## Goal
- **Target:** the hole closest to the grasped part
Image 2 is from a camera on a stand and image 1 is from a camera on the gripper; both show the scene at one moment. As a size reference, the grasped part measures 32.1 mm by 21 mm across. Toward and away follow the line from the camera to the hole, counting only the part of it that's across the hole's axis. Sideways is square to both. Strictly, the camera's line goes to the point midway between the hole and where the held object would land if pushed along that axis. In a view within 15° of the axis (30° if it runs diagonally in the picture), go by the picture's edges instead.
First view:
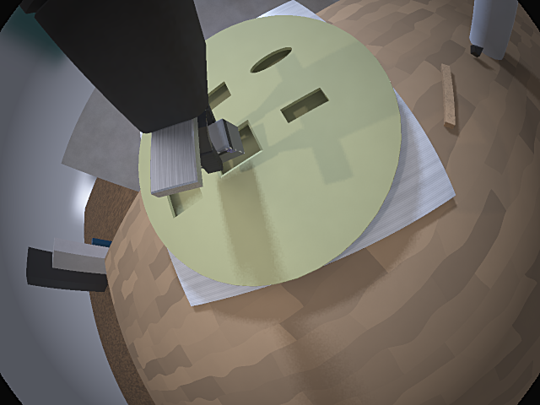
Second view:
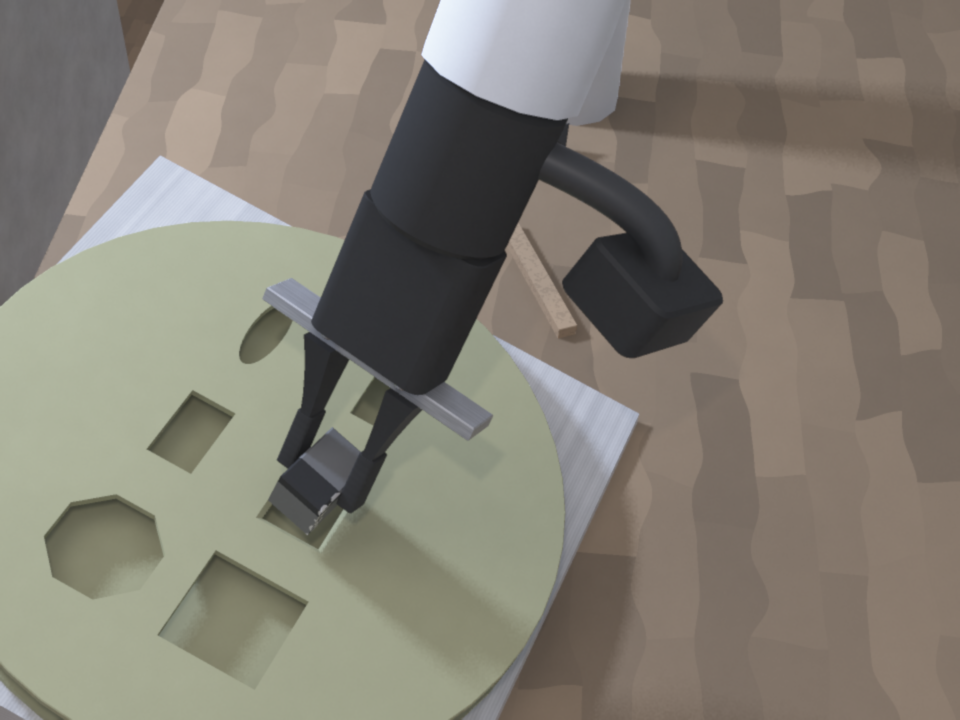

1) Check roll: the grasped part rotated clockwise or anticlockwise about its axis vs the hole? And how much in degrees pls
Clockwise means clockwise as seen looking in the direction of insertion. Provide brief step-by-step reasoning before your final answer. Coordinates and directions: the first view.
Across its leading end, its midline runs from (219,137) to (225,160)
Matched to the hole, that would run from (218,138) to (227,159)
So it's rolled about 11° clockwise
Answer: clockwise, 11 deg

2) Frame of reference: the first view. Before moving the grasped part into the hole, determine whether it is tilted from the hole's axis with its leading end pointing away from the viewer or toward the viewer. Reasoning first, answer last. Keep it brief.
If it were straight, the grasped part would be seen about 38° from end-on
It's seen about 34° from end-on
Its tail end leans 38 - 34 = 4° toward the viewer, so its leading end points away from the viewer
Answer: away

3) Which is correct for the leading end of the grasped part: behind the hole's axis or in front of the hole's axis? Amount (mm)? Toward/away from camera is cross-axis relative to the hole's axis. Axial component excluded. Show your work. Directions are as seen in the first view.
The first view: leading end at (222,148), hole at (233,148)
The second view: leading end at (312,493), hole at (313,497)
Let g be the gap along the axis, d the offset away from the first view's camera, and s the offset downward in the first view
s ≈ 3.1 mm
In the first view it looks 7.0 mm out along the axis: 0.58 g + 0.81 d - 0.01 s = 7.0
In the second view it looks 1.6 mm out along the axis: 0.51 g - 0.34 d - 0.79 s = 1.6
Solving: g = 9.3 mm, d = 2.0 mm
Answer: behind, 2.0 mm

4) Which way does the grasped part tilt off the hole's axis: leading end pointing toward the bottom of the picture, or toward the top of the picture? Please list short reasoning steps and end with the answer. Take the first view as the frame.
Leading end at (222,148)
10 mm back along its center line: (215,146)
If it were straight, that would be at (214,145)
The difference has a component of 0.9 px toward the bottom of the picture
At about 1.45 px/mm, that's 0.9 / 1.45 = 0.6 mm
Its tail end leans asin(0.6 / 10) = 3° that way, so its leading end points toward the top of the picture
Answer: up

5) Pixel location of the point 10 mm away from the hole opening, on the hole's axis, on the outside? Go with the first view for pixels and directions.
(226,145)

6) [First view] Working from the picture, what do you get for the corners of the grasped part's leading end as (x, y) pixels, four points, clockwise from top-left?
(204,145), (237,128), (243,153), (209,168)

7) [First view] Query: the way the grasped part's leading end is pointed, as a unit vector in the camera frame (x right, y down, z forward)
[0.31, -0.07, 0.95]

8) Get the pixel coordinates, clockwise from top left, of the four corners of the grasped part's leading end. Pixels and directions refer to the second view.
(270,501), (318,455), (353,486), (306,533)

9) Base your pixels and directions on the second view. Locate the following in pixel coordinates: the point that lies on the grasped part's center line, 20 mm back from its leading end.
(325,470)

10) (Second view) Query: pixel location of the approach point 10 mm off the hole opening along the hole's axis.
(317,485)

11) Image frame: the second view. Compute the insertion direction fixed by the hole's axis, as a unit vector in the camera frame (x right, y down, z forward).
[-0.26, 0.57, 0.78]

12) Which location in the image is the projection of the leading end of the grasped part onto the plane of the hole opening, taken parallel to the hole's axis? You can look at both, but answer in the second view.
(308,504)

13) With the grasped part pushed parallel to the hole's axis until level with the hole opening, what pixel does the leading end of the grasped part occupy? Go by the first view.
(229,151)
